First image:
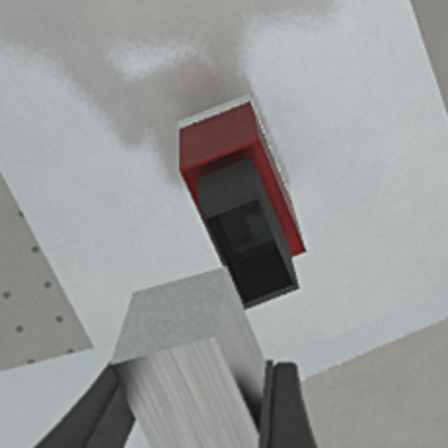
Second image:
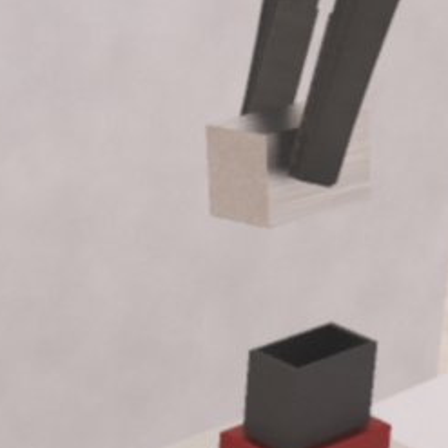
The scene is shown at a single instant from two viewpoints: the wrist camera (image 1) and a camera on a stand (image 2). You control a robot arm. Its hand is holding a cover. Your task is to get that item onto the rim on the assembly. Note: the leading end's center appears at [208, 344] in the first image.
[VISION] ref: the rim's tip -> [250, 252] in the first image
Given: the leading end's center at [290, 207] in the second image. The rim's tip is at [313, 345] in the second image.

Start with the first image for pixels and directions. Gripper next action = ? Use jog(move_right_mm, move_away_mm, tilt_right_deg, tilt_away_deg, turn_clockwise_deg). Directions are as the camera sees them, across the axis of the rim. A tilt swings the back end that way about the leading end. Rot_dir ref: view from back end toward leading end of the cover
jog(11.1, -2.4, 8, -3, -2)
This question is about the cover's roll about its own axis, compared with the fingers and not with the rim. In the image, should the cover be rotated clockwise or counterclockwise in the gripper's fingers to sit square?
clockwise
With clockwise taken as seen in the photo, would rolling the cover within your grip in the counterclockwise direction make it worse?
Yes
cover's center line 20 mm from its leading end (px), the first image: [197, 418]
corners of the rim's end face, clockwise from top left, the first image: [199, 214], [258, 191], [299, 288], [243, 310]
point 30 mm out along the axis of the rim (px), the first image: [262, 326]
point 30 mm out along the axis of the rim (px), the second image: [324, 224]
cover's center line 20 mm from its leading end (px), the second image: [287, 122]
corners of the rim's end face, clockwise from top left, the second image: [248, 350], [331, 321], [377, 341], [295, 371]
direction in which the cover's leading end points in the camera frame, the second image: [0.05, 0.96, 0.29]
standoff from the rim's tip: 30.4 mm
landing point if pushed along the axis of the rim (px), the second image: [280, 329]
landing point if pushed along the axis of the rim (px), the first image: [204, 267]
